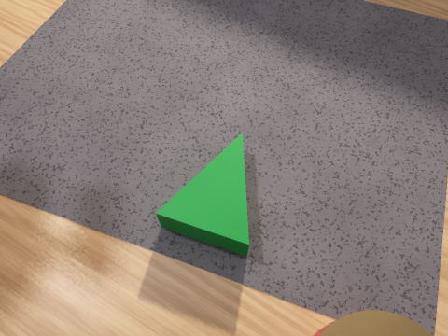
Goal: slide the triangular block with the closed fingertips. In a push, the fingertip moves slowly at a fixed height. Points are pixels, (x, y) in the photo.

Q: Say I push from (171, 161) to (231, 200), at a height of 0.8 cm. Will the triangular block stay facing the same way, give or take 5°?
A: No
